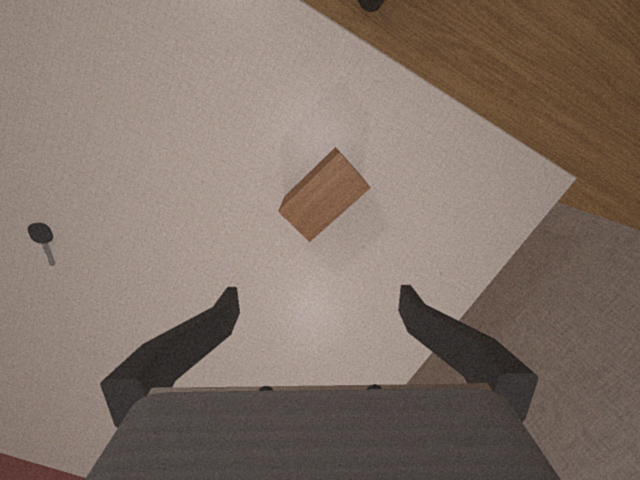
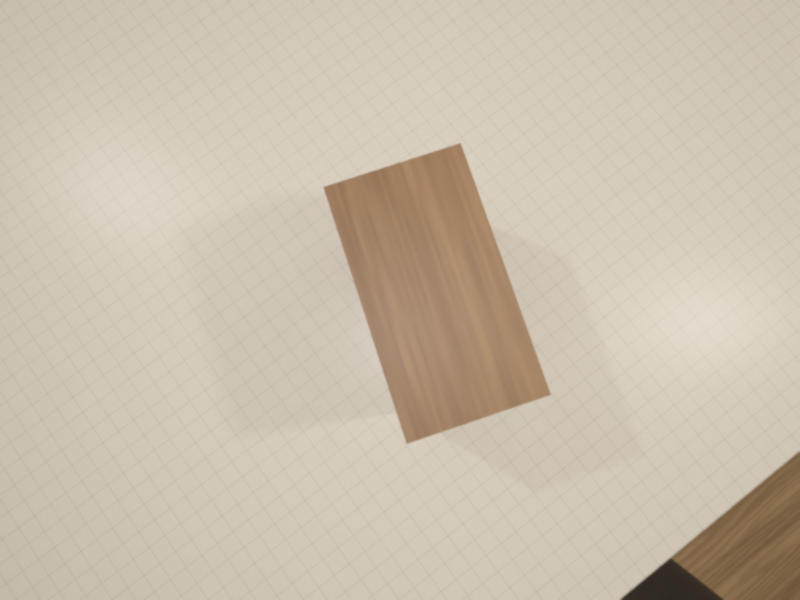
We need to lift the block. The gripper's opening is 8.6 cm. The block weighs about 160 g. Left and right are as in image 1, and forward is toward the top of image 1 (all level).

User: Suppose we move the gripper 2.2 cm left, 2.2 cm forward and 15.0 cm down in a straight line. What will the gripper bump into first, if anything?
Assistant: Nothing
